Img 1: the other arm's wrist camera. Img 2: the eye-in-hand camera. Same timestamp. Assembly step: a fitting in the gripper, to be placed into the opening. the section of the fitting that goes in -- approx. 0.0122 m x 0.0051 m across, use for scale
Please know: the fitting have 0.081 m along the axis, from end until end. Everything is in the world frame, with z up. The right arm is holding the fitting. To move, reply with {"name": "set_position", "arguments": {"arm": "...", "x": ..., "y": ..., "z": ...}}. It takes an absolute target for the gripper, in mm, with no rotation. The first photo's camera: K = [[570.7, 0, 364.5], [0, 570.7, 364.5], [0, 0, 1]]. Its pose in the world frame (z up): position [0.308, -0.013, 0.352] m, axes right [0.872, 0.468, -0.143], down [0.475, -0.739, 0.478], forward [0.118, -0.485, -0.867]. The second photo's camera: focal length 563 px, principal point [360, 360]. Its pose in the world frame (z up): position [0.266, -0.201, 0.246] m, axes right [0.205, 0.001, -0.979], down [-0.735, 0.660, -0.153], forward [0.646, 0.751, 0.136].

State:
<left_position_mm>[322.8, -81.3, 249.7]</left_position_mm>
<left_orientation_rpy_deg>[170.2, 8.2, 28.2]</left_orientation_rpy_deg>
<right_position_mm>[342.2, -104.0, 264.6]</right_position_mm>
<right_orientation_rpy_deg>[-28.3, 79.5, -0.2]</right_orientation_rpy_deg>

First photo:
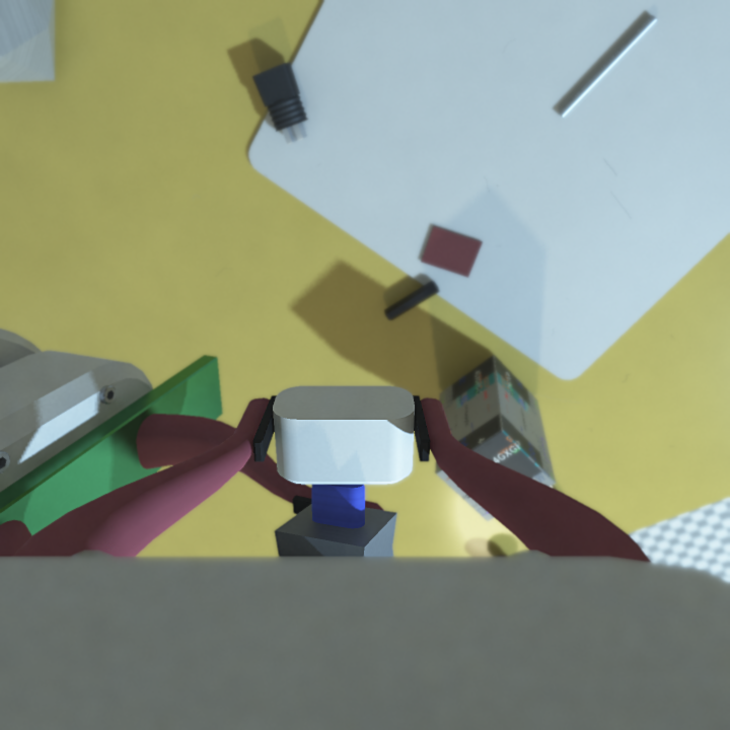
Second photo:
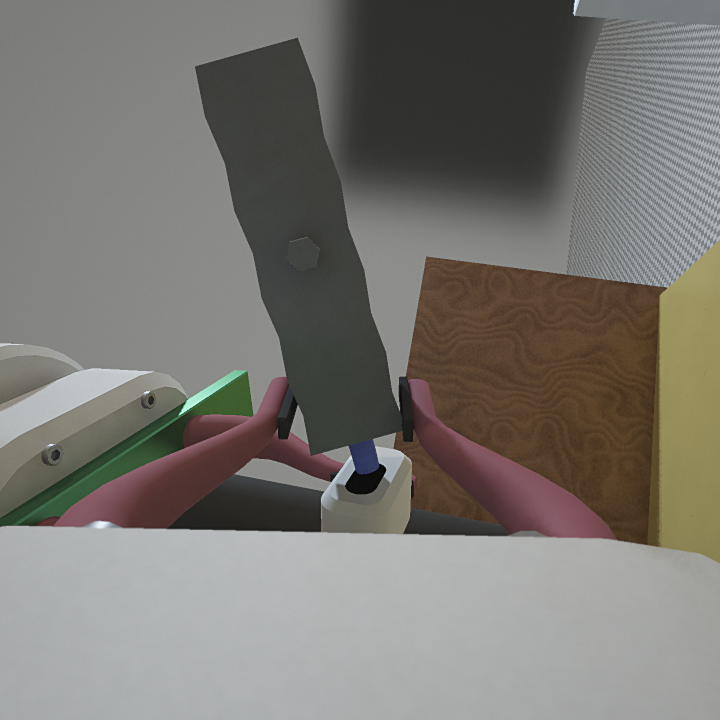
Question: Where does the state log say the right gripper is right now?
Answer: [342.2, -104.0, 264.6]
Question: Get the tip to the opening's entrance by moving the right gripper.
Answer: {"name": "set_position", "arguments": {"arm": "right", "x": 340.1, "y": -101.2, "z": 264.3}}
